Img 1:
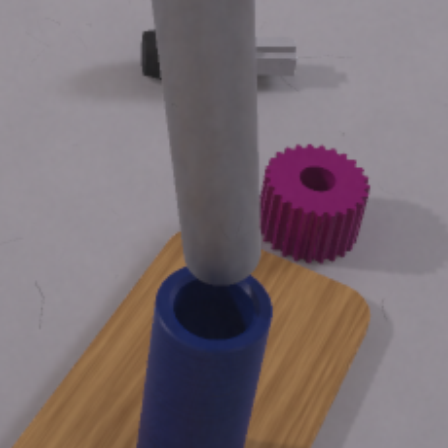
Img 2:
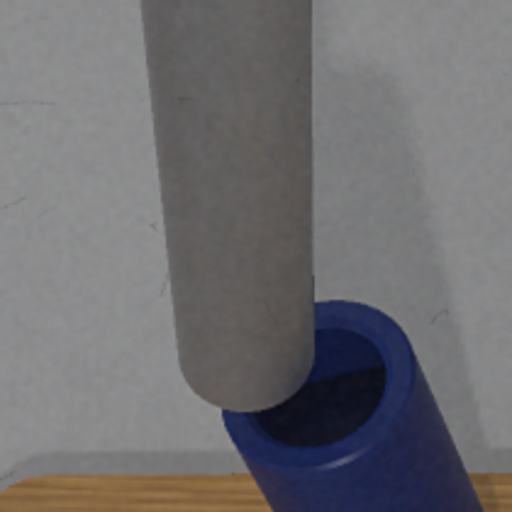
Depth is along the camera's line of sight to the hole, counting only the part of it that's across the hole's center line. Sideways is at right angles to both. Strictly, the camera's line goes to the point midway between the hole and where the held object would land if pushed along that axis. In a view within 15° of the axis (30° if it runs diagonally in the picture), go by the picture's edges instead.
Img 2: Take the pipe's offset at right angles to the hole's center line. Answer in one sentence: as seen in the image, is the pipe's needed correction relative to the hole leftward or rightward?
Its needed correction is rightward.
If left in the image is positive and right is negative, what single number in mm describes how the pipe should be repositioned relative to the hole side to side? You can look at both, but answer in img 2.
-5.0 mm
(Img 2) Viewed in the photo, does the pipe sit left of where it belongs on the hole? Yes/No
Yes
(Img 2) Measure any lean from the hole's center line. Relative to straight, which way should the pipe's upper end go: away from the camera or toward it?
Its upper end should go away from the camera.
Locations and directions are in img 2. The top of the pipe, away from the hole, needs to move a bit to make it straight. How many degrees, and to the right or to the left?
13° to the left
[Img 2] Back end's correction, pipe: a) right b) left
b
